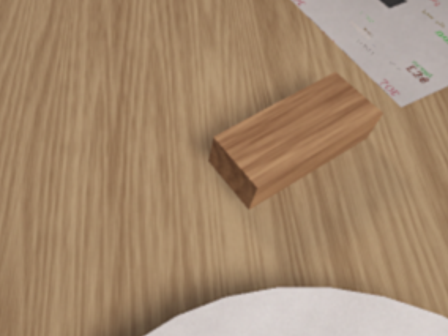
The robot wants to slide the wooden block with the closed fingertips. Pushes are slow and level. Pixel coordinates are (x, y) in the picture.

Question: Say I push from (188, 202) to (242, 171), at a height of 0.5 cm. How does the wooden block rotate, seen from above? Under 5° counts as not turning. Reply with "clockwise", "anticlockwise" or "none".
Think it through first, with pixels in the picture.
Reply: In the picture, it goes mostly right.
The center of mass is at (294, 137). Projected to the push's height, it's at (290, 145).
The push's line passes through the center of mass.
Pushing right, through the center of mass, slides it with almost no turn.
Answer: none
